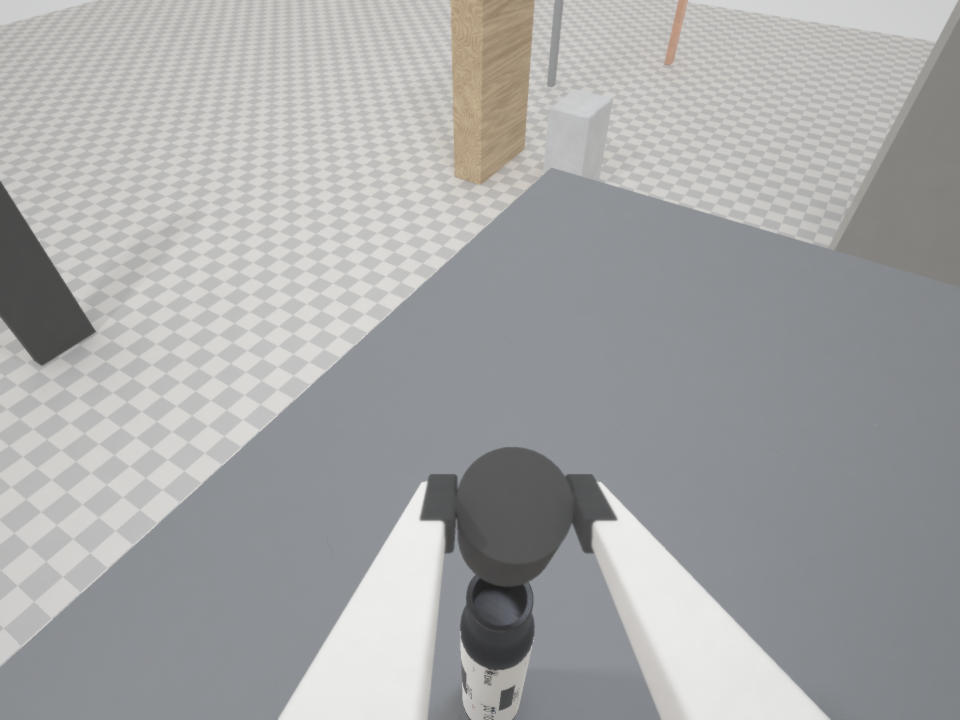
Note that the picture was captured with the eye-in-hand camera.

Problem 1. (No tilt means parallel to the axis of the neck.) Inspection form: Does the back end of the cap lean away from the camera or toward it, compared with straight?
The back end leans 14° toward the camera.

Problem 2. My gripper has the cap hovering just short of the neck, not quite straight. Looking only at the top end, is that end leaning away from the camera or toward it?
Toward the camera.

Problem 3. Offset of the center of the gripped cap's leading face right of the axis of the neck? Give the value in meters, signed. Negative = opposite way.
0.0003

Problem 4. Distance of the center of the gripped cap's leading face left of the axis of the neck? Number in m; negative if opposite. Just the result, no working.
-0.0003

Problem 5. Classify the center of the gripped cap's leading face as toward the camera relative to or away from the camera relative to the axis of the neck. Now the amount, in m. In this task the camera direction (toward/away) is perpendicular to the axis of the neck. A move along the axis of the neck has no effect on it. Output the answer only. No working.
away, 0.0001 m
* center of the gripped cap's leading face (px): (506, 534)
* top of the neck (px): (499, 596)
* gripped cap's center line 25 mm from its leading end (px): (513, 508)
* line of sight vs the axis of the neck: 22°
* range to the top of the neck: 19.6 cm
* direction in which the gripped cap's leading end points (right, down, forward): [-0.02, 0.50, 0.86]
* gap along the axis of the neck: 0.0403 m
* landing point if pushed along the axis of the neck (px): (500, 596)
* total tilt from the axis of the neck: 14°
